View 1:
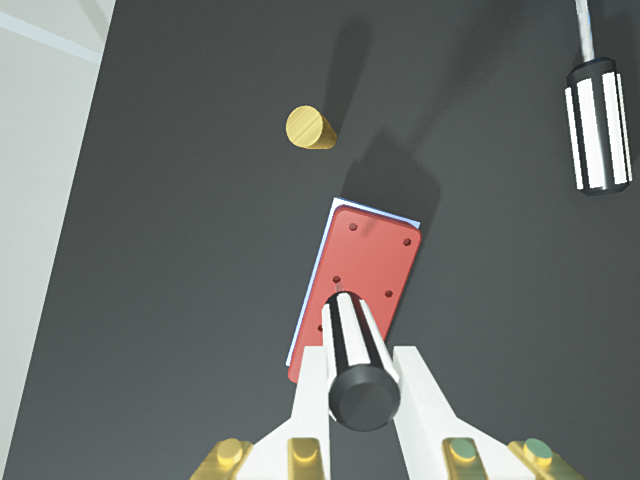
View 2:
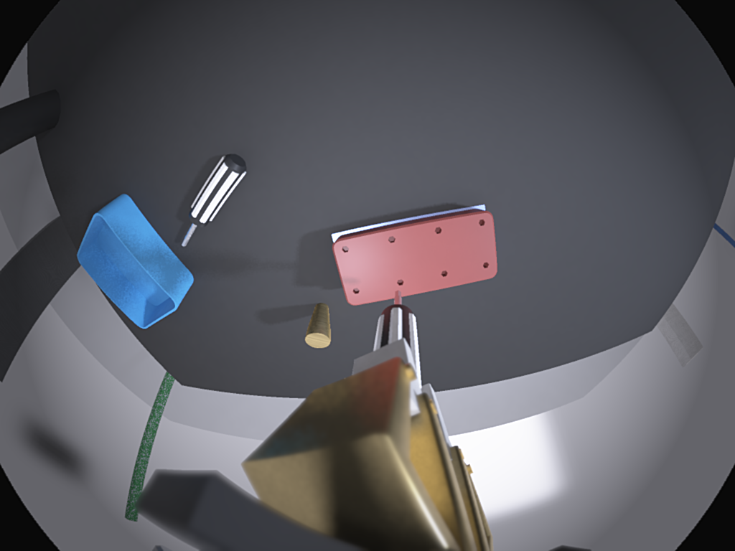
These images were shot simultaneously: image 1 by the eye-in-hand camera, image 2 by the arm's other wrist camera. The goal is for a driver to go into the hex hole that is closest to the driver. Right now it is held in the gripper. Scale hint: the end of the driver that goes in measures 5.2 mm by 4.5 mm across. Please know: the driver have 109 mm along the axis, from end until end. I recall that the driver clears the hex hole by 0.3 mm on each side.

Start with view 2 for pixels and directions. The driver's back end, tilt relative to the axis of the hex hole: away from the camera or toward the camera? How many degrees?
toward, 1 degree

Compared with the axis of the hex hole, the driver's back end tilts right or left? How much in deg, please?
left, 4 degrees

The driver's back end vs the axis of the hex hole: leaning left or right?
left

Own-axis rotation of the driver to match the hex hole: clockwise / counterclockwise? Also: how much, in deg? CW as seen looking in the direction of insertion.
Can't tell exactly from this view: somewhere between 41 degrees clockwise and 9 degrees clockwise. I'd look again from closer, or from another side.
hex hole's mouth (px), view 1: (336, 279)
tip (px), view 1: (338, 285)
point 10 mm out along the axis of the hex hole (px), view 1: (337, 284)
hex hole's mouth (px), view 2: (400, 282)
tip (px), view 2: (398, 293)
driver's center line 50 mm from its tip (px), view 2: (397, 327)
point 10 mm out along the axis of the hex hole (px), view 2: (401, 287)
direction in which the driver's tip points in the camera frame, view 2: [0.12, -0.34, 0.93]
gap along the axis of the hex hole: 20 mm
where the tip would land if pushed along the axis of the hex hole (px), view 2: (396, 283)
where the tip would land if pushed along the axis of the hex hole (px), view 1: (337, 275)

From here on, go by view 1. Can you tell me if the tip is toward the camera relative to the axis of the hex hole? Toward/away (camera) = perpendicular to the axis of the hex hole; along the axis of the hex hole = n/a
yes
